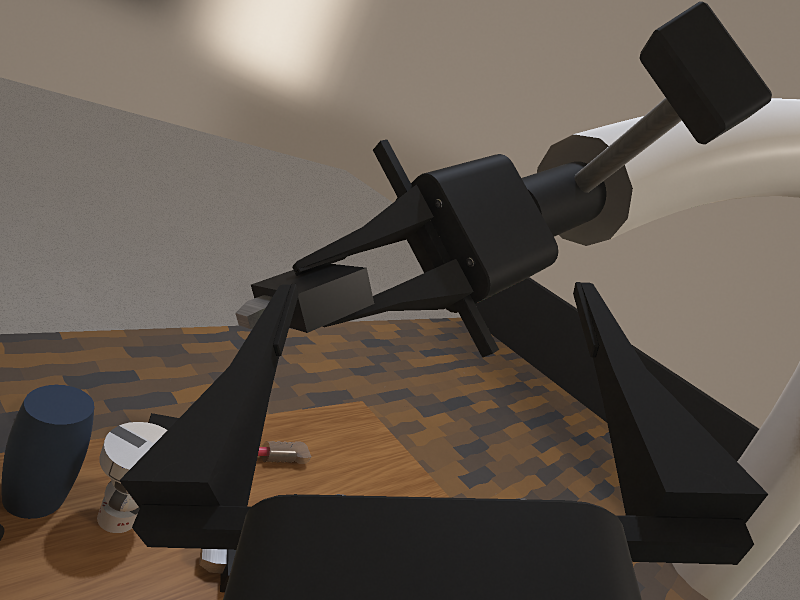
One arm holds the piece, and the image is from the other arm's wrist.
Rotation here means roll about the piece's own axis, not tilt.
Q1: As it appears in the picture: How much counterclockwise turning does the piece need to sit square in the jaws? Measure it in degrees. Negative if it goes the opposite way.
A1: 28

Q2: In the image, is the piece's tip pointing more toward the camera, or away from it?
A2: Toward

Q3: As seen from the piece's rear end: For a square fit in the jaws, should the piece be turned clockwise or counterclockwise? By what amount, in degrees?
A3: 28° clockwise

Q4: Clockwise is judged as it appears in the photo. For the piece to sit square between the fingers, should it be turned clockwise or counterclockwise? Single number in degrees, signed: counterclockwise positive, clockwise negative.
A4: 28

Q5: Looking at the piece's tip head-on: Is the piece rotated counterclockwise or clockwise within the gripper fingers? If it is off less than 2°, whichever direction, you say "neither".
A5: Clockwise
